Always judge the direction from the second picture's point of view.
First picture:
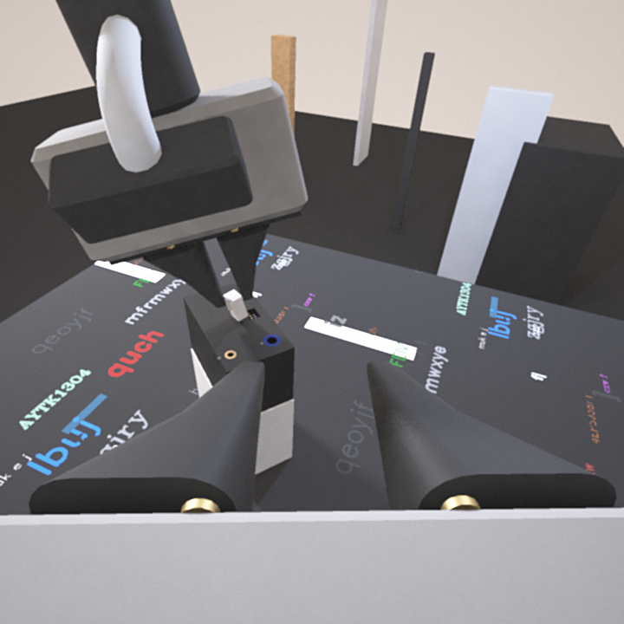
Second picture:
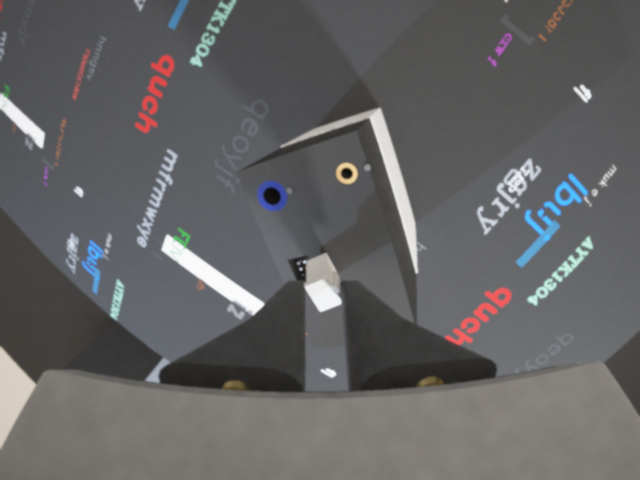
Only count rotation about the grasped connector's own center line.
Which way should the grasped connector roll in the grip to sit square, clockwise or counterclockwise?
clockwise
